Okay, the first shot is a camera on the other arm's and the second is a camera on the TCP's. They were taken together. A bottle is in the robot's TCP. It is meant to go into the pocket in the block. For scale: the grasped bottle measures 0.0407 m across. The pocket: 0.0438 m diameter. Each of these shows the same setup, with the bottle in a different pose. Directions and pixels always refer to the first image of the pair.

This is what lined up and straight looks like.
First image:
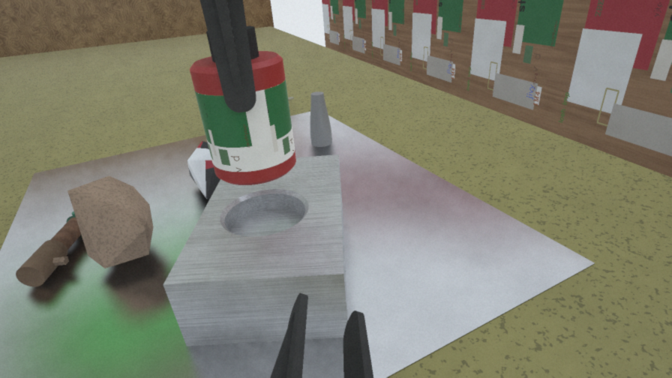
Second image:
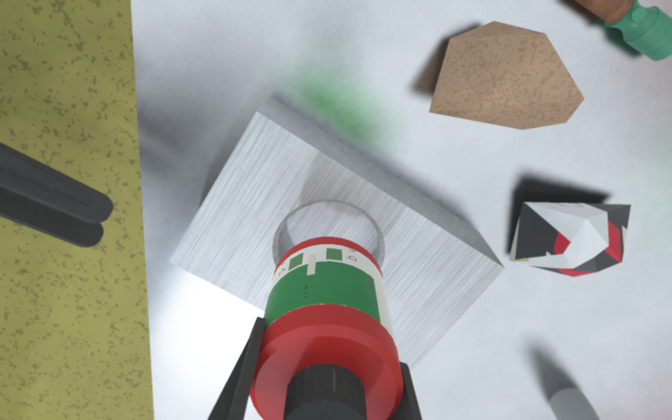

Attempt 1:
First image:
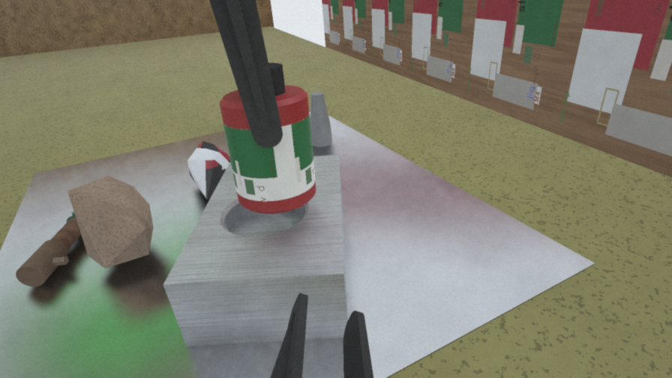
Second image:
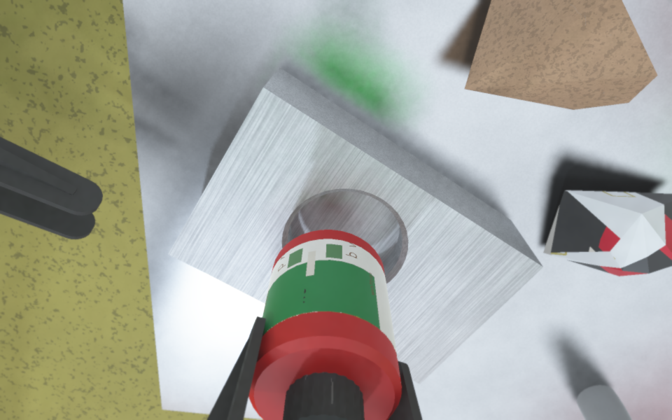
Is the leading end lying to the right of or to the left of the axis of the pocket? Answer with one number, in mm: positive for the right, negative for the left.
8.1

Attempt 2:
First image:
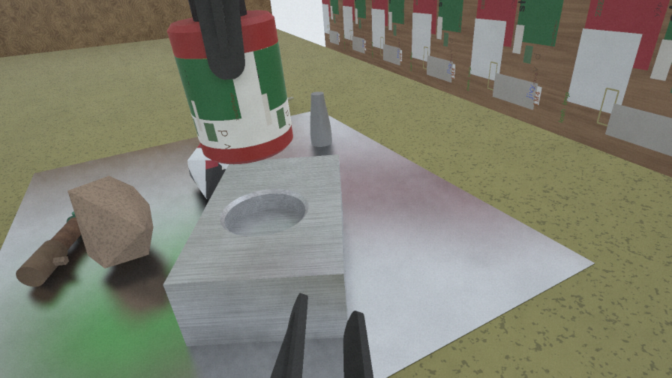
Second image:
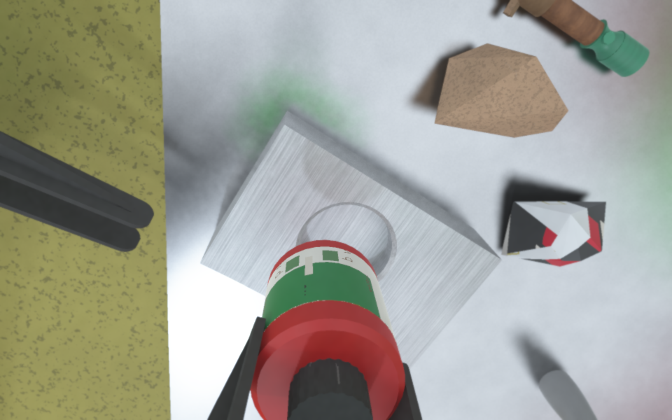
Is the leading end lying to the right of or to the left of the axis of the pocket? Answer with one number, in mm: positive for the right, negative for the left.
-1.5

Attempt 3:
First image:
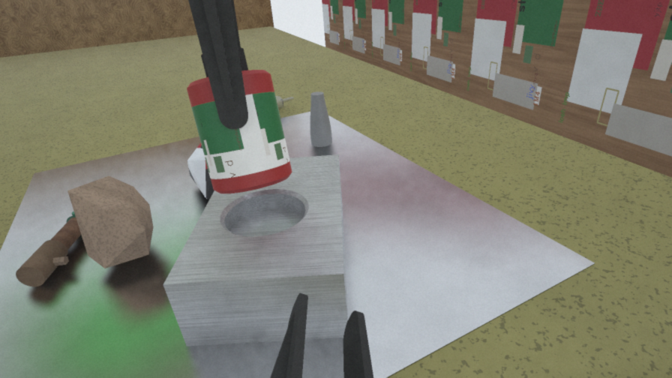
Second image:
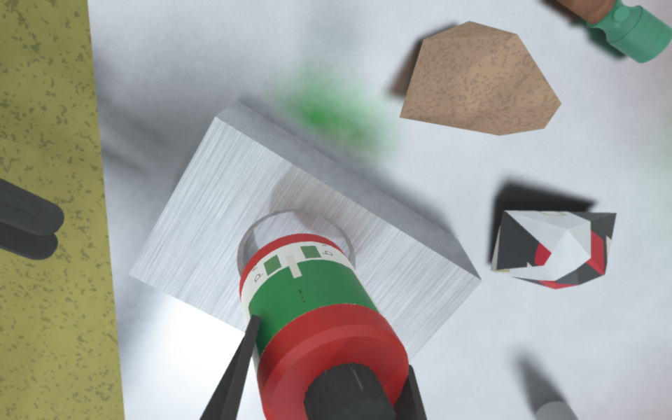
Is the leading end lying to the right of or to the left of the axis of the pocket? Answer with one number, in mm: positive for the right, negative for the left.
-2.7

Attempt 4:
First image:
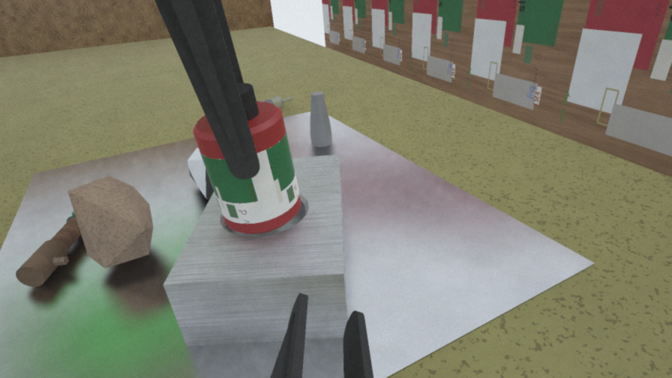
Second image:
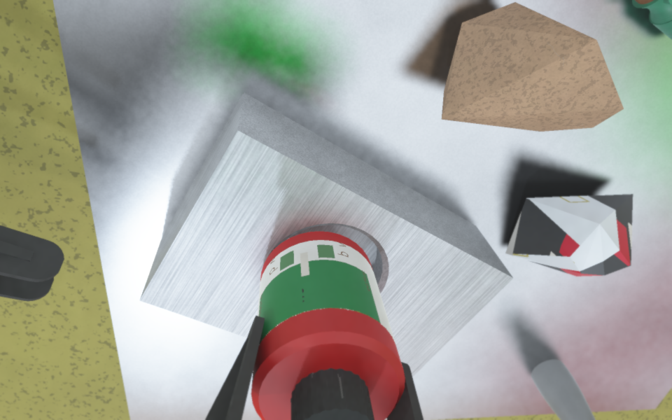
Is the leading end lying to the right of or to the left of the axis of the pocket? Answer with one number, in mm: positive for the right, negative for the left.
-0.6

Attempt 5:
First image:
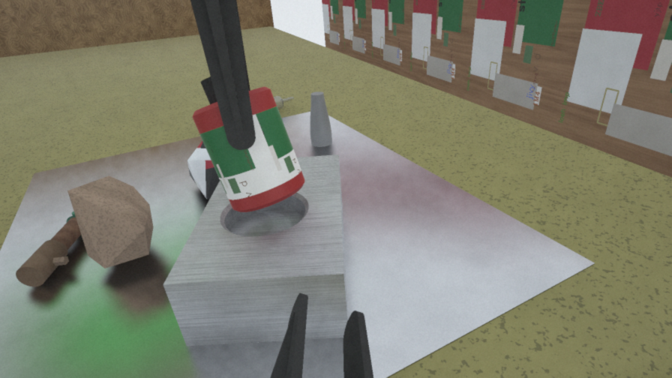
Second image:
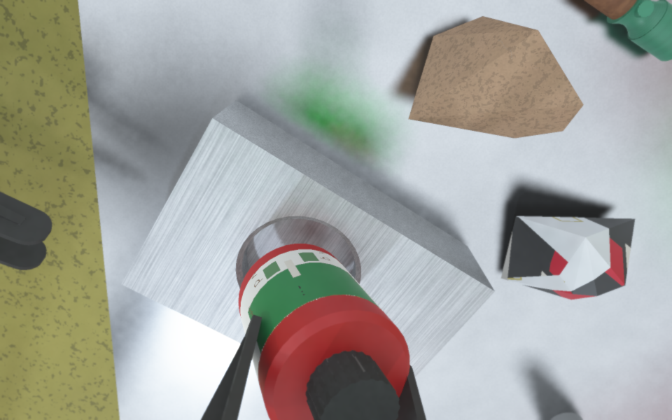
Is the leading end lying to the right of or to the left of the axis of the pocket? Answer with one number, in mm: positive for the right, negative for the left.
4.3
